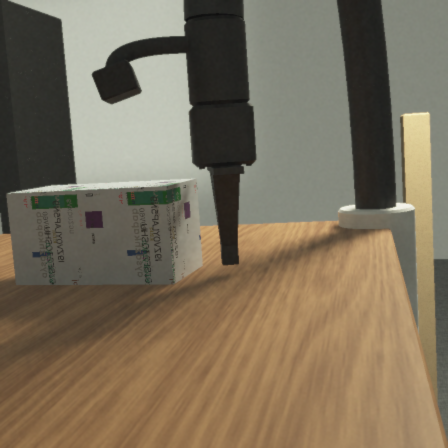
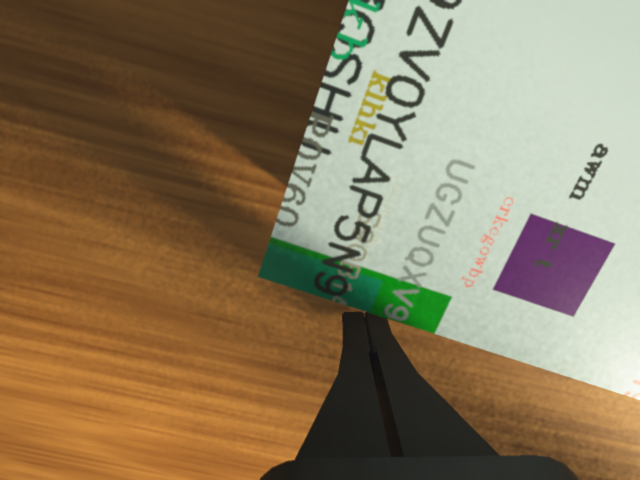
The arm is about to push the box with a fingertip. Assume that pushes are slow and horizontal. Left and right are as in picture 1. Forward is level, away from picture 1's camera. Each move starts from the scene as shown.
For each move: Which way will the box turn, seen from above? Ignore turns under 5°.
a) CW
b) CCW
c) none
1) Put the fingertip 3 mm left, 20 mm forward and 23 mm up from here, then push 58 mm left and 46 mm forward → b
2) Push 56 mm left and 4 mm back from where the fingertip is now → a
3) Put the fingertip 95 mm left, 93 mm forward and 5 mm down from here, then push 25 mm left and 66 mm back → b
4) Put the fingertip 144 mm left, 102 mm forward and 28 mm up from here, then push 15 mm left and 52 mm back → b
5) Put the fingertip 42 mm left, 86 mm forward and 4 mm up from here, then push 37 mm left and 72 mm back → a
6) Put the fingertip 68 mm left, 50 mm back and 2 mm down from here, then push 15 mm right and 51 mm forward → b
